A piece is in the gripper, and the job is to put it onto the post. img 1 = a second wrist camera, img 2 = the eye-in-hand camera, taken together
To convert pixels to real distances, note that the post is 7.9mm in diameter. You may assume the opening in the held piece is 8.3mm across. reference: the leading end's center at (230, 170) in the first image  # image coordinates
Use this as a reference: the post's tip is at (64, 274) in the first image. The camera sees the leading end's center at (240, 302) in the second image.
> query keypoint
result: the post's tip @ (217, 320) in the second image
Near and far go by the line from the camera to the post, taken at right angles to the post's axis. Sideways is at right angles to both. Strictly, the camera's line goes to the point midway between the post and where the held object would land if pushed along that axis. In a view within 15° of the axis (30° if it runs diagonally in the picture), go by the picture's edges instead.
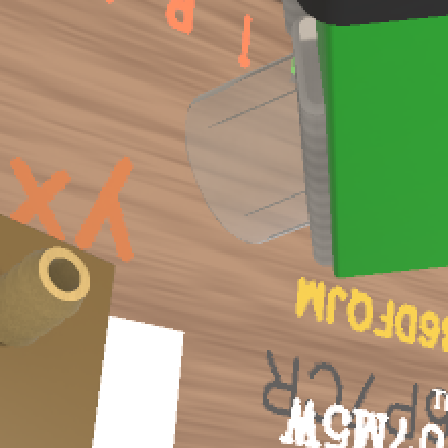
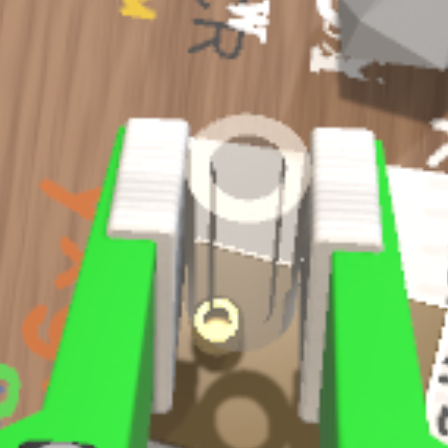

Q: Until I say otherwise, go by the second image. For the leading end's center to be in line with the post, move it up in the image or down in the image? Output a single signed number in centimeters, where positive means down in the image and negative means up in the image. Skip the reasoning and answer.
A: -0.15
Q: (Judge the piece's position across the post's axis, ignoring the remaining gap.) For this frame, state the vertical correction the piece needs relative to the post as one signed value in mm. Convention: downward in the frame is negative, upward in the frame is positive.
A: +1.5 mm
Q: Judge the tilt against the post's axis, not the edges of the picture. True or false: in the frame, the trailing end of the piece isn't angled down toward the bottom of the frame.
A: True
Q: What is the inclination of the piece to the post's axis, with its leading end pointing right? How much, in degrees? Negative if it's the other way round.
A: -1
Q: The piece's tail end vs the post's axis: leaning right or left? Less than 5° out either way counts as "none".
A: none
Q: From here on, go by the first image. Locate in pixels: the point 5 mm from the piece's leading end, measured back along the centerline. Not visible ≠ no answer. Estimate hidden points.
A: (276, 151)
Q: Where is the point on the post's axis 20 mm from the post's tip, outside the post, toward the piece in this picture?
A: (168, 197)
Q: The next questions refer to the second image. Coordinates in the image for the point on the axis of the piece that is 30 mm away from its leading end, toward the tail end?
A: (247, 184)
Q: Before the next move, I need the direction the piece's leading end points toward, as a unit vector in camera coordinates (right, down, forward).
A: [0.02, 0.53, 0.85]
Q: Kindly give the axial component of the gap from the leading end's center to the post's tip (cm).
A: 3.16 cm
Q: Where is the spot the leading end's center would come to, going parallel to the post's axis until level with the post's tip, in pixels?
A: (237, 330)
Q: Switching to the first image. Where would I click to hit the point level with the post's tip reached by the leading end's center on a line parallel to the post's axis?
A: (55, 297)
